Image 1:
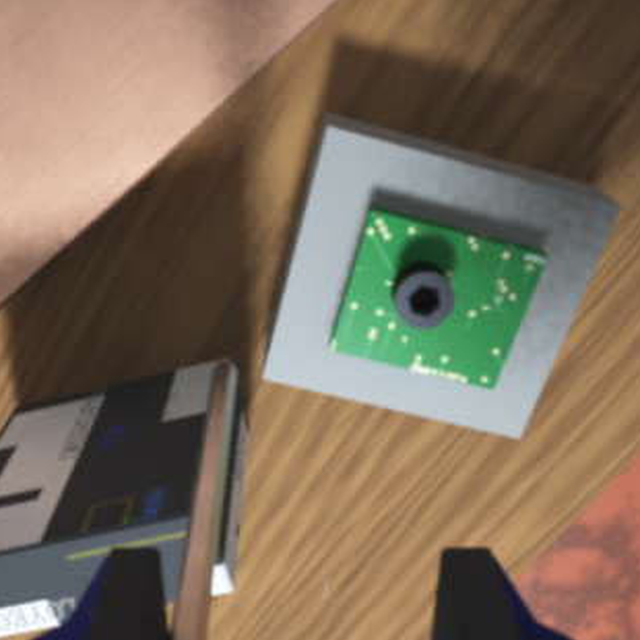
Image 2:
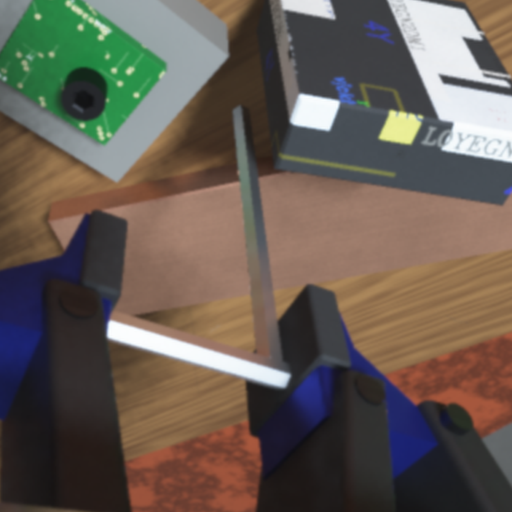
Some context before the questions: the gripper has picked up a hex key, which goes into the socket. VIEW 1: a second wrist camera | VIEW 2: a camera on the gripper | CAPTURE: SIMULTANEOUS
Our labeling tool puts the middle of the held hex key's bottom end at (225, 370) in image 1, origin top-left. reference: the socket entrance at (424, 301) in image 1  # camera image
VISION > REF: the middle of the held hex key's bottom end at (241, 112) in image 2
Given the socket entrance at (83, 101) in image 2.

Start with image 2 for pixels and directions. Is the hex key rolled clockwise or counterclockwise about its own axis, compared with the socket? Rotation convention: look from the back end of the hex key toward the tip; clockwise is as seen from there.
counterclockwise
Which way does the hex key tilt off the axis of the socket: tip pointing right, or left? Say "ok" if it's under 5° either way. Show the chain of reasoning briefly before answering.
Tip at (241, 112)
50 mm back along its center line: (257, 255)
If it were straight, that would be at (253, 264)
The difference has a component of 2.4 px right
At about 5.53 px/mm, that's 2.4 / 5.53 = 0.4 mm
Its back end leans asin(0.4 / 50) = 0° that way
So: ok
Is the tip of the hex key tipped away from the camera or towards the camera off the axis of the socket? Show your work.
If it were straight, the hex key would be seen about 32° from end-on
It's seen about 29° from end-on
Its back end leans 32 - 29 = 3° towards the camera, so its tip points away from the camera
So: away
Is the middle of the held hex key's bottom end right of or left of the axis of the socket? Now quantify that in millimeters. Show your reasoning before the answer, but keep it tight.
Tip at (241, 112), socket at (83, 101)
Gap along the axis ≈ 0.2 mm
Pushed straight in, it lands at (241, 112)
Its miss has a component of 158.1 px right
Scale that way ≈ 4.38 px/mm
Offset = 158.1 / 4.38 = 36.1 mm
So: 36.1 mm right
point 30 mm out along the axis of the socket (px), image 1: (452, 374)
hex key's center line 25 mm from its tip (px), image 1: (214, 444)
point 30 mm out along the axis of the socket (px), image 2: (66, 182)
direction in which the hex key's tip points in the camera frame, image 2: [-0.01, -0.72, 0.69]
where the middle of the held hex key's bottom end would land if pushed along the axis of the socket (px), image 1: (225, 369)
